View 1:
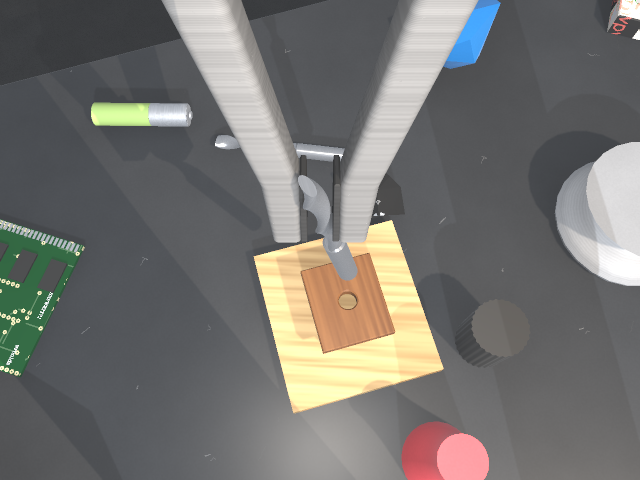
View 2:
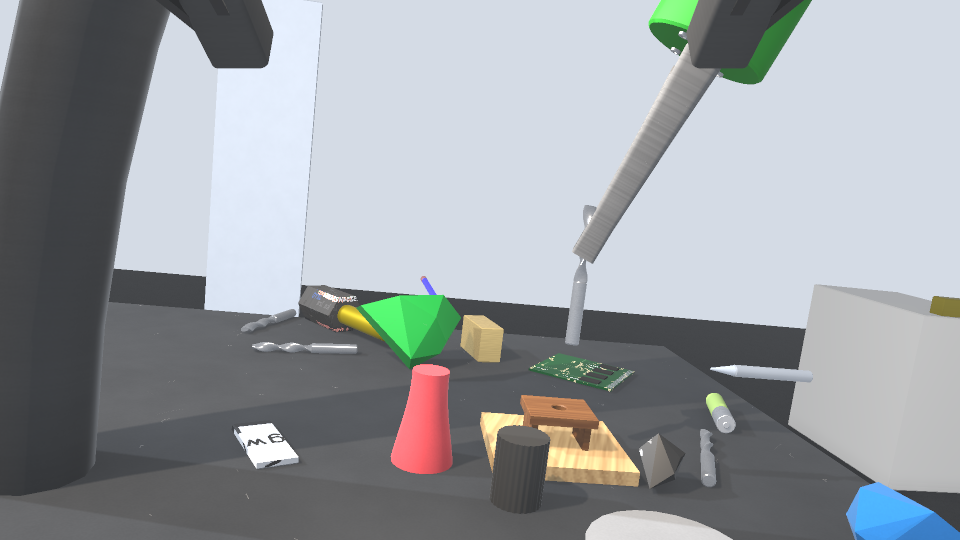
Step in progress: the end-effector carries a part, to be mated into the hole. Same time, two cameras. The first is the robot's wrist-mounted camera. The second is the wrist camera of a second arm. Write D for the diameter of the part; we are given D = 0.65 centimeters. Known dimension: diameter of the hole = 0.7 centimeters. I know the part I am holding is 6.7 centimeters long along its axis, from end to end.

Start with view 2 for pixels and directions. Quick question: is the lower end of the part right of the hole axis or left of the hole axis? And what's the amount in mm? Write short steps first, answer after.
Bottom at [571, 344], hole at [559, 407]
Gap along the axis ≈ 31.1 mm
Pushed straight in, it lands at [563, 407]
Its miss has a component of 3.5 px right
Scale that way ≈ 2.1 px/mm
Offset = 3.5 / 2.1 = 1.7 mm
Answer: Right, 1.7 mm
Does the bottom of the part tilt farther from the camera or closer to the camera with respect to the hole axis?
Closer
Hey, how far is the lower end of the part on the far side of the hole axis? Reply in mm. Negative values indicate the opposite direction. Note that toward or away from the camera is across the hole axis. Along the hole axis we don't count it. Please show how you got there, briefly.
View 2: bottom at [571, 344], hole at [559, 407]
View 1: bottom at [348, 271], hole at [347, 299]
Let g be the gap along the axis, d the offset away from view 2's camera, and s the offset to the right in view 2
s ≈ 1.7 mm
In view 2 it looks 29.9 mm out along the axis: 0.95 g + 0.32 d = 29.9
In view 1 it looks -1.5 mm across the axis (right is positive): -0.98 d - 0.19 s = -1.5
Solving: g = 31.1 mm, d = 1.2 mm
Answer: +1.2
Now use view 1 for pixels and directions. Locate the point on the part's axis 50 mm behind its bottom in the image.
[320, 214]
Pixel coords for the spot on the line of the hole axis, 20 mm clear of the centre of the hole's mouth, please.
[350, 285]
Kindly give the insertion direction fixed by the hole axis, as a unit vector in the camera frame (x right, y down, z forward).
[0.00, 0.35, 0.94]
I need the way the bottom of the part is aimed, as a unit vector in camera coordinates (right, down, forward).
[0.18, 0.34, 0.92]
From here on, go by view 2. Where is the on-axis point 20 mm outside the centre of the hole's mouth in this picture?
[565, 367]
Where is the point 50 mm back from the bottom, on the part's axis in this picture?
[585, 241]
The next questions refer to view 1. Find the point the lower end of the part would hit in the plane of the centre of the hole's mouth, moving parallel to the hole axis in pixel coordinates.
[344, 295]
